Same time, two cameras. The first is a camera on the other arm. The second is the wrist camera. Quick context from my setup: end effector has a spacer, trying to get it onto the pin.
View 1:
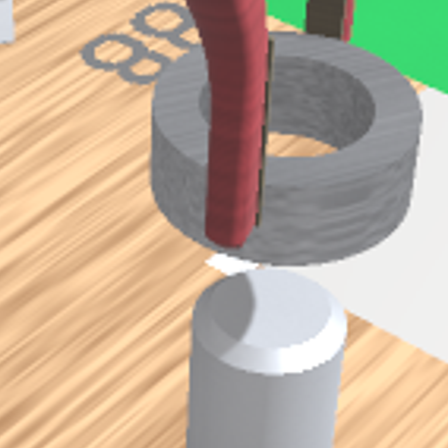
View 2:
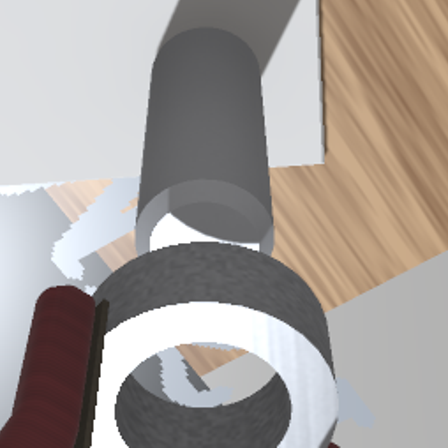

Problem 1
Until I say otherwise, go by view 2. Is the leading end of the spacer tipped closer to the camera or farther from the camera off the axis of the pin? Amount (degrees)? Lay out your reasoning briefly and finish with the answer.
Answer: Leading end at [203, 344]
10 mm back along its center line: [203, 409]
If it were straight, that would be at [203, 409]
The difference has a component of 0.0 px closer to the camera
At about 7.47 px/mm, that's 0.0 / 7.47 = 0.0 mm
Its rear end leans asin(0.0 / 10) = 0° that way
Answer: 0 deg
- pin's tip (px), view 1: [270, 307]
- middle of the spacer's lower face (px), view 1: [280, 183]
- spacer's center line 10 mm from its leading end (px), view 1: [286, 107]
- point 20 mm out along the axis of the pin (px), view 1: [281, 168]
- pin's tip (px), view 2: [204, 248]
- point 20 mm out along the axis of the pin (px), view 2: [203, 356]
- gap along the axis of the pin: 17.9 mm
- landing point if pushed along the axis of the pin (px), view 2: [204, 248]
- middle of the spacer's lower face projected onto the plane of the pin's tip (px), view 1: [270, 307]
